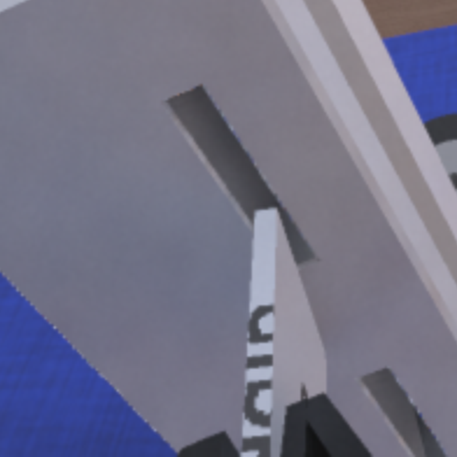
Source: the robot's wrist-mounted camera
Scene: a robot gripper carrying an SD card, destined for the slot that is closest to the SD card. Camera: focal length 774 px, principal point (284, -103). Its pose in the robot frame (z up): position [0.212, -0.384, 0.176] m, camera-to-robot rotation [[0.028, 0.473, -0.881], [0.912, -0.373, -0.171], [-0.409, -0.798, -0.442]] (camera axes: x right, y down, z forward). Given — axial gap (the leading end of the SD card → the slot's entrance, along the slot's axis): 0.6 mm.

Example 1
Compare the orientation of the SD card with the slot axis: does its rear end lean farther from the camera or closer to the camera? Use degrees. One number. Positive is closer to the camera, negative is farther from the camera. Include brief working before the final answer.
Leading end at (292, 285)
10 mm back along its center line: (292, 387)
If it were straight, that would be at (305, 383)
The difference has a component of 3.3 px farther from the camera
At about 6.74 px/mm, that's 3.3 / 6.74 = 0.5 mm
Its rear end leans asin(0.5 / 10) = 3° that way, so its leading end points closer to the camera
Answer: -3
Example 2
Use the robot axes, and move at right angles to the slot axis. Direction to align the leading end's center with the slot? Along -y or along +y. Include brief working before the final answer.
Move right ≈ -3.5 mm, along [-0.08, 0.93, -0.35]
Move farther from the camera ≈ -13.8 mm, along [0.03, -0.35, -0.94]
y: -3.5 × 0.93 + -13.8 × -0.35 = 1.6 mm
Answer: +y
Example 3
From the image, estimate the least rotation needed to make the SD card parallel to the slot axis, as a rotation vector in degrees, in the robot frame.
[0, 0, 7]
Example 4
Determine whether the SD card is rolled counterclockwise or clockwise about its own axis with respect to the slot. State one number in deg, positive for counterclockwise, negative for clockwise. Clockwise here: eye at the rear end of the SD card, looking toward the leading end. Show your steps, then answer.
Across its leading end, its midline runs from (282, 286) to (302, 284)
Matched to the slot, that would run from (283, 288) to (302, 283)
So it's rolled about 12° clockwise
Answer: -12
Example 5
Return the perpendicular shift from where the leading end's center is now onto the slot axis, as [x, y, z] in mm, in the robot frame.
[-0.1, 1.5, 14.1]
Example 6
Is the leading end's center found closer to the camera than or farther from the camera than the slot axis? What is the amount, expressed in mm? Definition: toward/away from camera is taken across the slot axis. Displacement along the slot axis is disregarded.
farther, 13.8 mm
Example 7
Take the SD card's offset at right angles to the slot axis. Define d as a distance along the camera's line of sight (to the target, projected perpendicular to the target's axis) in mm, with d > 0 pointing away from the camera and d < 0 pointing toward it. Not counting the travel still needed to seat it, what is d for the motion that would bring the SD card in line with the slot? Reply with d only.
-13.8
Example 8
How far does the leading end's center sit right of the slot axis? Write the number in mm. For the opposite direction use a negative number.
3.5
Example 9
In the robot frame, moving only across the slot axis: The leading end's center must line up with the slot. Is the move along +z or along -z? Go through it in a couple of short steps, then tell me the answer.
Move right ≈ -3.5 mm, along [-0.08, 0.93, -0.35]
Move farther from the camera ≈ -13.8 mm, along [0.03, -0.35, -0.94]
z: -3.5 × -0.35 + -13.8 × -0.94 = 14.2 mm
Answer: +z
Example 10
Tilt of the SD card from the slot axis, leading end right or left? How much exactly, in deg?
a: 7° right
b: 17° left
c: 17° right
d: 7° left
a
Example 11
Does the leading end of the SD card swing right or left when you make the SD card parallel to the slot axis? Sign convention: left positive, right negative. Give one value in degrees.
7
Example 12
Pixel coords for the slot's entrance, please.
(246, 187)
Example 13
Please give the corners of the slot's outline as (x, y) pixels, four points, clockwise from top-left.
(165, 103), (201, 88), (315, 260), (284, 272)
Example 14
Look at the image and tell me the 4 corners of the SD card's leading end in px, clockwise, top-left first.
(255, 209), (276, 206), (325, 351), (306, 353)
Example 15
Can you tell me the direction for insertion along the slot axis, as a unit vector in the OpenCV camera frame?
[-0.10, -0.44, 0.89]
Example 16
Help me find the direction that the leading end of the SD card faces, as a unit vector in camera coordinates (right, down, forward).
[0.01, -0.49, 0.87]
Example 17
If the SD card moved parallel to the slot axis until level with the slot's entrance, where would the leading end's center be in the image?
(292, 280)
